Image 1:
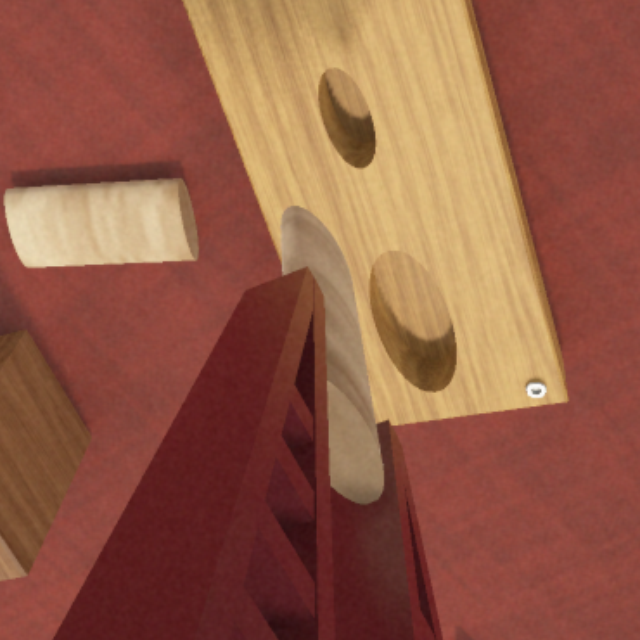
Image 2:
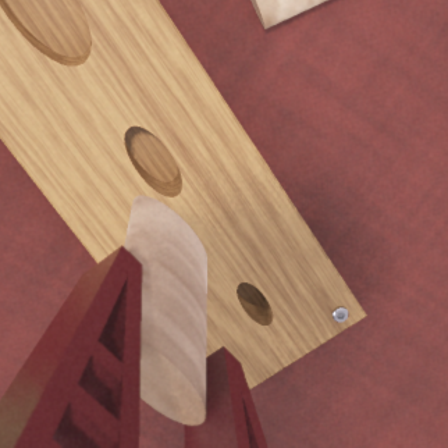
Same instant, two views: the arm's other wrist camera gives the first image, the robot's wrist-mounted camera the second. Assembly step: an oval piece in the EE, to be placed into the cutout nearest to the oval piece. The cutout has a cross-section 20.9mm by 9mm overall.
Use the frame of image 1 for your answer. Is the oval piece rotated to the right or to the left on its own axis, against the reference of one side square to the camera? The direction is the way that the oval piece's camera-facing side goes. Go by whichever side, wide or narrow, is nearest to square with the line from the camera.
left
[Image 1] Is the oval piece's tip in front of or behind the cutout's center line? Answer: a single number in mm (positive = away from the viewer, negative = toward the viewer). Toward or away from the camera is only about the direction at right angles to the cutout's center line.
1.4
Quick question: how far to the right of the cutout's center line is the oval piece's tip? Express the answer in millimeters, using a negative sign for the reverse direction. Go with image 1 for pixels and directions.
0.8
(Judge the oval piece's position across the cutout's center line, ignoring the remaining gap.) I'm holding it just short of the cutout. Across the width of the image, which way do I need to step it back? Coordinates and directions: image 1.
To the left.
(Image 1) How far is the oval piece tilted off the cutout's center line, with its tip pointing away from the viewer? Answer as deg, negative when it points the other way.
7
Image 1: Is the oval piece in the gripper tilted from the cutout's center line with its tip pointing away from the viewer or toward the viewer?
away
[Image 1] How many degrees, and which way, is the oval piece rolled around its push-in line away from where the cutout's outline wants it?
7° counterclockwise.
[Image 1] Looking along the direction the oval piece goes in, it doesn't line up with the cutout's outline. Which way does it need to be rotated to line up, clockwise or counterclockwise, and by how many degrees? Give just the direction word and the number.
clockwise 7
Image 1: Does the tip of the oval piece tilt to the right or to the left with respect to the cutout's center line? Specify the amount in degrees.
10 degrees left
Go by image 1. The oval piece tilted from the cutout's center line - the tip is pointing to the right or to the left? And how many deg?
10 degrees left
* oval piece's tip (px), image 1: (317, 260)
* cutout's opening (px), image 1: (347, 119)
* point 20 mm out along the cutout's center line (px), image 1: (333, 174)
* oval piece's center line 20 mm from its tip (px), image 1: (326, 342)
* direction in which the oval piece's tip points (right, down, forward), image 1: [-0.06, -0.36, 0.93]
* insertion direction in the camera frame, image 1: [0.13, -0.43, 0.89]
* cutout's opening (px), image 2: (153, 162)
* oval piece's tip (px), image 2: (170, 233)
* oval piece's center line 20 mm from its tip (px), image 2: (164, 301)
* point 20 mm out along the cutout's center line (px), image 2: (162, 194)
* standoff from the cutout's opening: 42.3 mm
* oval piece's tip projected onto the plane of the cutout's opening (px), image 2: (150, 156)
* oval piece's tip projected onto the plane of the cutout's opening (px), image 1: (349, 127)
